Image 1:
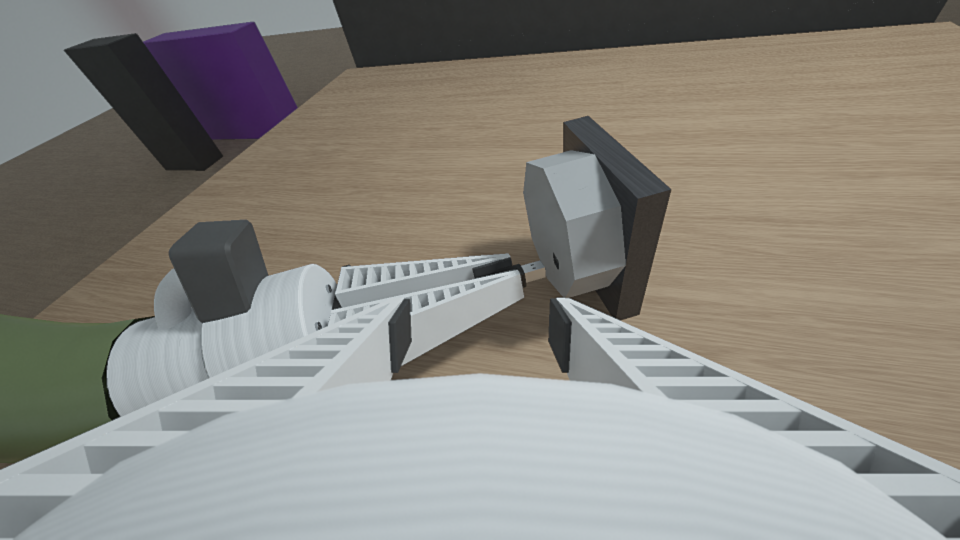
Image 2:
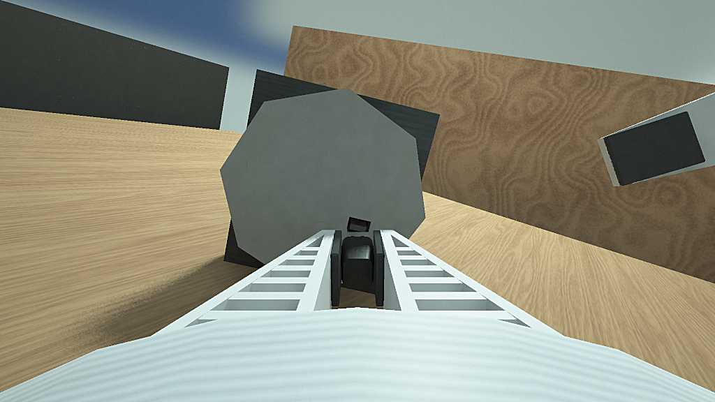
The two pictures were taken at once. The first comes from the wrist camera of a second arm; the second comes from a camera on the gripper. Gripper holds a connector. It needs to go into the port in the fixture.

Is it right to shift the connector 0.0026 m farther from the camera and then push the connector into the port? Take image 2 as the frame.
No. That move goes the wrong way. Turn the connector 13° clockwise, as seen from its rear end. Shift the connector 0.0026 m closer to the camera. Then push it straight in.
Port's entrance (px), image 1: (556, 261)
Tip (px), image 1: (543, 269)
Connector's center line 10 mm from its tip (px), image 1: (526, 274)
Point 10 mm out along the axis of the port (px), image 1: (539, 266)
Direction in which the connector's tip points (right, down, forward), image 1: [0.96, -0.27, 0.06]
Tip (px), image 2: (357, 241)
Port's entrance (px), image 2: (357, 228)
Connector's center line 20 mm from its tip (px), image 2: (357, 261)
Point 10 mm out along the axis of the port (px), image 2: (357, 236)
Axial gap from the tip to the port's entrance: 0.0076 m
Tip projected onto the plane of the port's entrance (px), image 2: (357, 235)
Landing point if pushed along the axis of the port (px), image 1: (556, 265)
